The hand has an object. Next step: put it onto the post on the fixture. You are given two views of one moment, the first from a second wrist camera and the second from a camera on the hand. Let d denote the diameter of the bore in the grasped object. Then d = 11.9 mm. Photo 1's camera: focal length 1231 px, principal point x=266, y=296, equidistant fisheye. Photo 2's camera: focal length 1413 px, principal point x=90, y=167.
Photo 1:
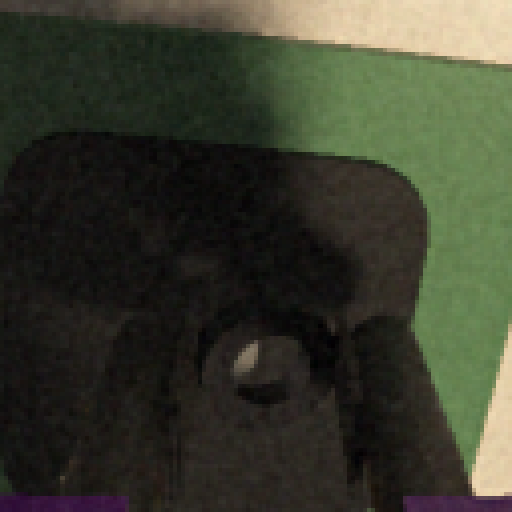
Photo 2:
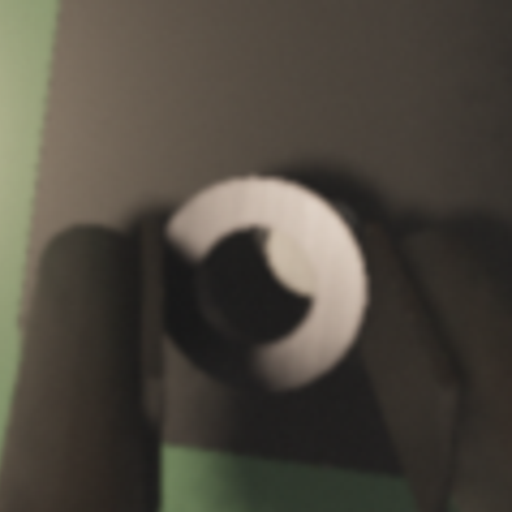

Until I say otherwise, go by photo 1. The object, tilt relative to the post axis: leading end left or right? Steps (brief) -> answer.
Leading end at x=261, y=351
10 mm back along its center line: x=280, y=388
If it were straight, that would be at x=261, y=390
The difference has a component of 19.3 px right
At about 7.18 px/mm, that's 19.3 / 7.18 = 2.7 mm
Its tail end leans asin(2.7 / 10) = 16° that way, so its leading end points left
Final answer: Left
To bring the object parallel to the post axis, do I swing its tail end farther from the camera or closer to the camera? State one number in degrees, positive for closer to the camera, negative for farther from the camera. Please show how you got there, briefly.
Leading end at x=261, y=351
10 mm back along its center line: x=280, y=388
If it were straight, that would be at x=261, y=390
The difference has a component of 0.9 px closer to the camera
At about 5.83 px/mm, that's 0.9 / 5.83 = 0.2 mm
Its tail end leans asin(0.2 / 10) = 1° that way, so its leading end points farther from the camera
Final answer: -1
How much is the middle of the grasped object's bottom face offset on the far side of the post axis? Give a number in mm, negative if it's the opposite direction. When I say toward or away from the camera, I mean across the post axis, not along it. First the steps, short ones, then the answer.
Leading end at x=261, y=351, post at x=224, y=351
Gap along the axis ≈ 4.4 mm
Pushed straight on, it lands at x=261, y=335
Its miss has a component of 17.1 px closer to the camera
Scale that way ≈ 5.57 px/mm
Offset = 17.1 / 5.57 = 3.1 mm
Final answer: -3.1
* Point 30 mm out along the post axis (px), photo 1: x=218, y=476
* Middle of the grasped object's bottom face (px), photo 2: x=266, y=279
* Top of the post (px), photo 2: x=317, y=246
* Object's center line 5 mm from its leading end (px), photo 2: x=256, y=285
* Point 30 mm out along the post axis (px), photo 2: x=363, y=284
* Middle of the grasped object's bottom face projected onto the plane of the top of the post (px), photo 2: x=262, y=273
